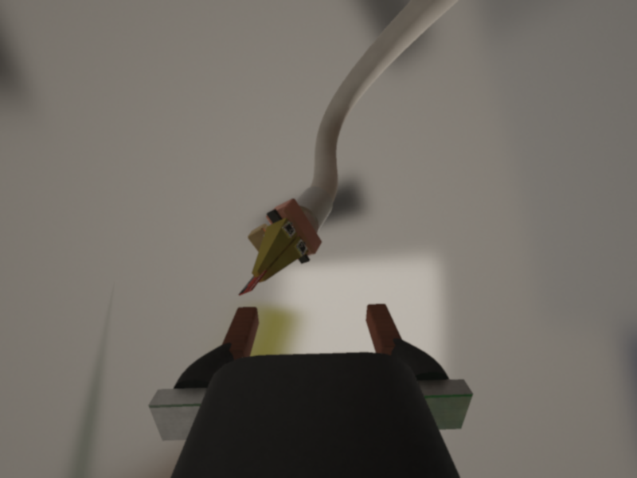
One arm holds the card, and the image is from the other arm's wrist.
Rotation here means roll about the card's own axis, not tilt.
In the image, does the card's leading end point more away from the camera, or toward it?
toward
